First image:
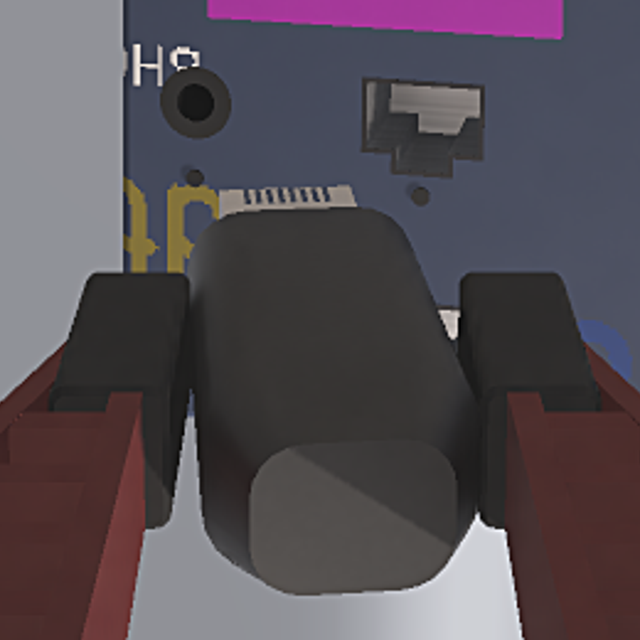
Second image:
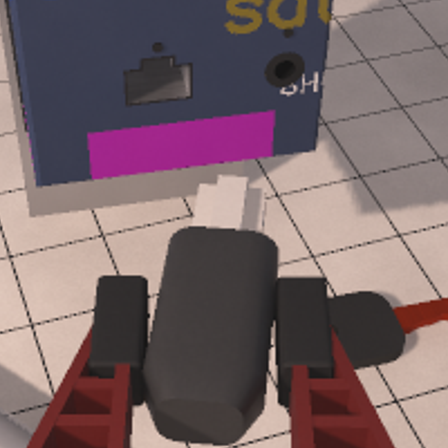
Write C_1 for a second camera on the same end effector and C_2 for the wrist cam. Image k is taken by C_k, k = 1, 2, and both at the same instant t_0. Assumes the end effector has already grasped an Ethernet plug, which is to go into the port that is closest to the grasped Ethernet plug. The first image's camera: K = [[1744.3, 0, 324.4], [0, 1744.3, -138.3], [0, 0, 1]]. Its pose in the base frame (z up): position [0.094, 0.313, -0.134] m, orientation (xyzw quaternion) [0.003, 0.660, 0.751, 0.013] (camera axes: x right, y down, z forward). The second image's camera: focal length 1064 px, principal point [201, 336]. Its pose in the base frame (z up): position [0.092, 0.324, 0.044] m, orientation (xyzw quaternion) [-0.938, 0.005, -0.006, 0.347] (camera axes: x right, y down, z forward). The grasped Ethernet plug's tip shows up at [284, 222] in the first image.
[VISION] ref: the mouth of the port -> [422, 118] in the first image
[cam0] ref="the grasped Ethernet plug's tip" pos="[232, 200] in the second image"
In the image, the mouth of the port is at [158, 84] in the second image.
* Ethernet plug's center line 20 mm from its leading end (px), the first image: [306, 316]
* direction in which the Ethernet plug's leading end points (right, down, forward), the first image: [-0.11, -0.16, 0.98]
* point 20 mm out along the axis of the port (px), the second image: [177, 149]
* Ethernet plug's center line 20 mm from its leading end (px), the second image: [220, 279]
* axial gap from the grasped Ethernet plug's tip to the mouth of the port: 3.6 cm
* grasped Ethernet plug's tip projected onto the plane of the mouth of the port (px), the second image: [192, 79]
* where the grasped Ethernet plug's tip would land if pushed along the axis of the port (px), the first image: [361, 116]

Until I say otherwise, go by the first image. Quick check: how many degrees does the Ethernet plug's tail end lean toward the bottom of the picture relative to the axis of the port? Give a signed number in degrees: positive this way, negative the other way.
2

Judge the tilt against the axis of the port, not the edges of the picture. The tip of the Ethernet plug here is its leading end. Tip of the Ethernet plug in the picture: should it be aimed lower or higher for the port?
lower

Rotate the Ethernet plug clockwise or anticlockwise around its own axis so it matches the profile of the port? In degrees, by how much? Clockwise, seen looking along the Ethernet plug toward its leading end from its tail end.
0°

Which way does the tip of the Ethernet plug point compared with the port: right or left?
Left
